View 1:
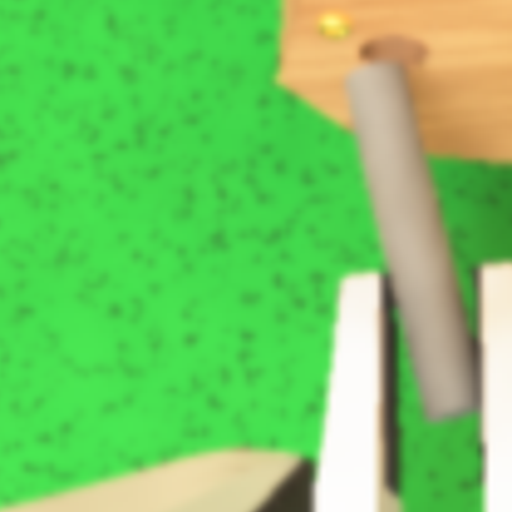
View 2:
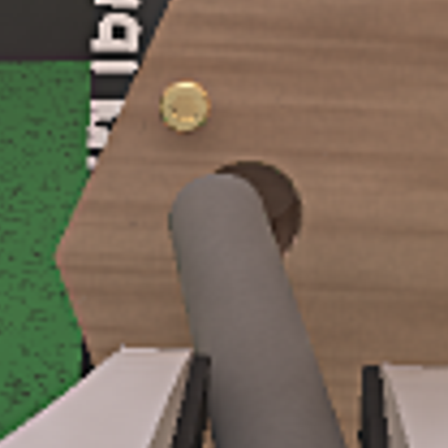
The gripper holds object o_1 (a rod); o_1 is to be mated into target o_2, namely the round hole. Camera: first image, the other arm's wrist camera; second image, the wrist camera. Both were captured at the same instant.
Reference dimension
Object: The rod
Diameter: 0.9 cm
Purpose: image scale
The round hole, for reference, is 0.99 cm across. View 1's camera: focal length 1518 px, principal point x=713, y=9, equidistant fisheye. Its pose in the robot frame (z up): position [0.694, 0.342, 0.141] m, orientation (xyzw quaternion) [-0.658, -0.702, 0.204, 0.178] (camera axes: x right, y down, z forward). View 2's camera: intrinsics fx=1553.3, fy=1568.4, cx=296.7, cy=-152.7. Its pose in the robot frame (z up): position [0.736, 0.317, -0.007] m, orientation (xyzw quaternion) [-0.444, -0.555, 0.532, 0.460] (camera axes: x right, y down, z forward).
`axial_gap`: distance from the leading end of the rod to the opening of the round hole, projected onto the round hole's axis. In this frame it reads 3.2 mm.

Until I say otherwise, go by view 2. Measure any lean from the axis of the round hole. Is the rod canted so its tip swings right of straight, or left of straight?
Left
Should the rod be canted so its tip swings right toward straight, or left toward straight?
Right
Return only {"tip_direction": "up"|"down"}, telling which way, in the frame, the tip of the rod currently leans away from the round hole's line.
{"tip_direction": "up"}
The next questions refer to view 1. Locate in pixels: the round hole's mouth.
x=394, y=54
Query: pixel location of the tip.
x=374, y=74
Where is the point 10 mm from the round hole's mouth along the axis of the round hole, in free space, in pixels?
x=394, y=116
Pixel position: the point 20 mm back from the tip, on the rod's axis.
x=406, y=208
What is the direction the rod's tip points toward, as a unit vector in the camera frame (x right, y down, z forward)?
[-0.29, -0.90, 0.33]
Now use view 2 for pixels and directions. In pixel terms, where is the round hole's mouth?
x=248, y=215
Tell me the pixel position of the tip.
x=216, y=218
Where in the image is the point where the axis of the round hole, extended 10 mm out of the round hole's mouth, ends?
x=243, y=243
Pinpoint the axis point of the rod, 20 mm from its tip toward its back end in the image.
x=246, y=327
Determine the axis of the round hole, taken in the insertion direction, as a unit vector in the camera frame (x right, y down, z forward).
[0.01, -0.01, 1.00]
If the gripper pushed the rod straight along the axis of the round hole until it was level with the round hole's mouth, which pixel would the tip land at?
x=218, y=210
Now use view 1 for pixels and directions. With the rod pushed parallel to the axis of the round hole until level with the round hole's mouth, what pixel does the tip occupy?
x=374, y=55
